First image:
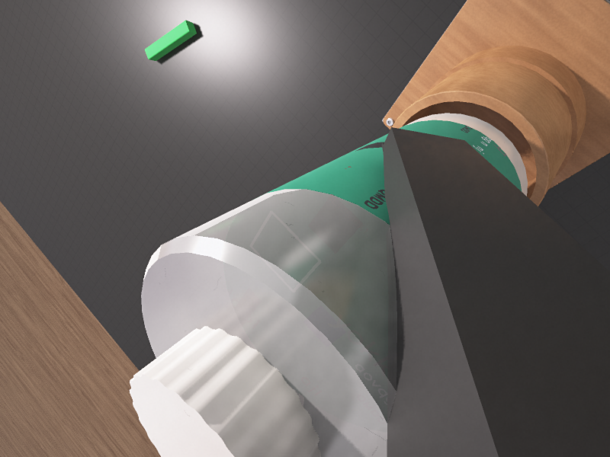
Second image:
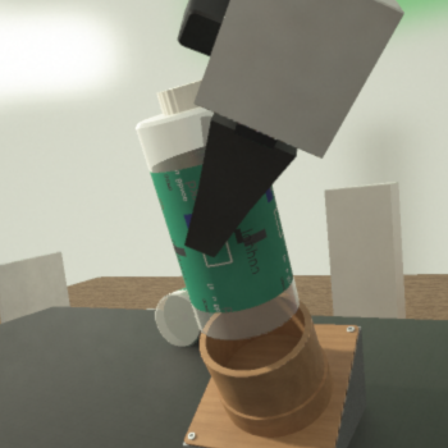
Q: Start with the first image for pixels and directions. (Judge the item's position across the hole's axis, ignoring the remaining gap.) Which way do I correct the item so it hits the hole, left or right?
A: left

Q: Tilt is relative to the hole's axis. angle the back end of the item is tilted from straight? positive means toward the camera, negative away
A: +15.1°

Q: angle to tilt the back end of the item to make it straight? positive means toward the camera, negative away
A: -15.1°
